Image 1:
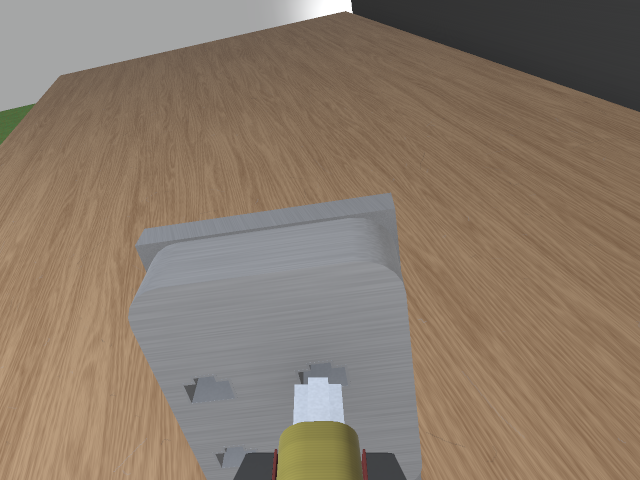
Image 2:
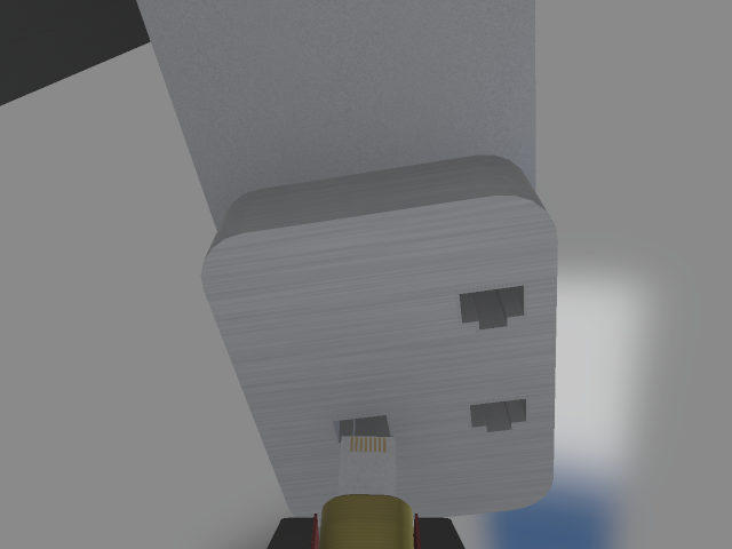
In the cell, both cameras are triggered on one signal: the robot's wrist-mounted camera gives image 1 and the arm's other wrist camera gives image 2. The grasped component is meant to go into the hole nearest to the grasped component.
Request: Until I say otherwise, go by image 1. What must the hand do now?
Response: Tilt the grasped component's tail end 7° to the far side, pivoting on its tip. Twist it 9° counterclockwise, as seen from its tail end. Move the grasped component 1.4 mm right. Then slide it straight in.
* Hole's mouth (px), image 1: (323, 378)
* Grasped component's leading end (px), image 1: (317, 393)
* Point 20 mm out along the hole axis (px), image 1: (323, 447)
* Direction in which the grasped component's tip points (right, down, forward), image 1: [-0.02, -0.43, 0.90]
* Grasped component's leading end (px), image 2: (368, 444)
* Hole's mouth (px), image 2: (362, 428)
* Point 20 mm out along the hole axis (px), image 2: (361, 507)
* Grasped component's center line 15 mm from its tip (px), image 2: (367, 510)
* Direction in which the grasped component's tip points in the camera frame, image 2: [0.02, -0.64, 0.77]
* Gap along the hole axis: 4.6 mm
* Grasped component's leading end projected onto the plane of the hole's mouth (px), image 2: (368, 428)
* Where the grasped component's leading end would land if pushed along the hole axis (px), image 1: (318, 379)
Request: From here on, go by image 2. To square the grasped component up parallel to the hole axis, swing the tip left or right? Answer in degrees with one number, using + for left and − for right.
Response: 1
